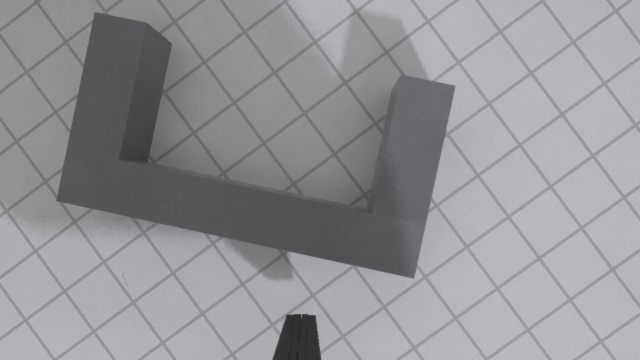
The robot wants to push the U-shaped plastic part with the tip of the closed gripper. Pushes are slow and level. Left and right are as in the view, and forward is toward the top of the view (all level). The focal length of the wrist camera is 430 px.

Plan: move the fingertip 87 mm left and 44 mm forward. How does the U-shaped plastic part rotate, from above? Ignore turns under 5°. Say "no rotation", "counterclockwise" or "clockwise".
no rotation
